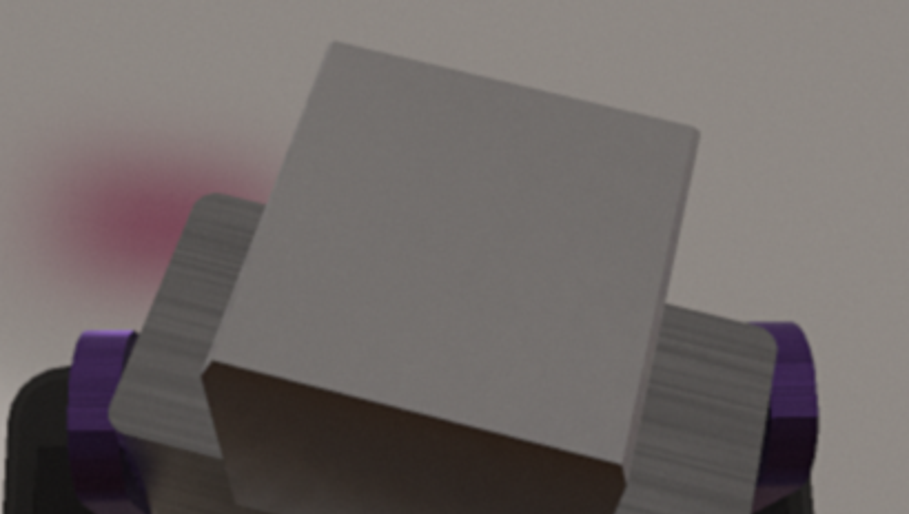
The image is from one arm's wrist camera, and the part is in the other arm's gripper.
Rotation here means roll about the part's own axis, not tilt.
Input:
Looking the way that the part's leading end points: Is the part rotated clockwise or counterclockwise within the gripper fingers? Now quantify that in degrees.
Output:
counterclockwise, 16.7°
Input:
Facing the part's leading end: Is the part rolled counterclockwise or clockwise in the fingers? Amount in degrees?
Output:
clockwise, 16.7°
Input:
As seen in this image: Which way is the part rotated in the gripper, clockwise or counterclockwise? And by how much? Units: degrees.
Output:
clockwise, 16.7°
